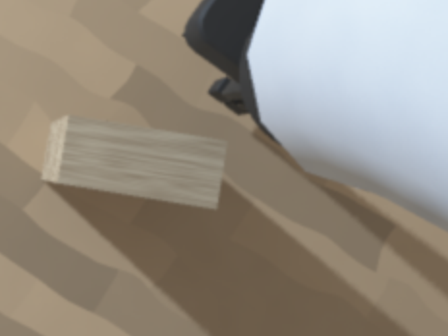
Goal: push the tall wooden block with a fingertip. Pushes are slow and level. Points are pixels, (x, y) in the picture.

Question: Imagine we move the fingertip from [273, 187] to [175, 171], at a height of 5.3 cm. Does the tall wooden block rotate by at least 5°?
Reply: No
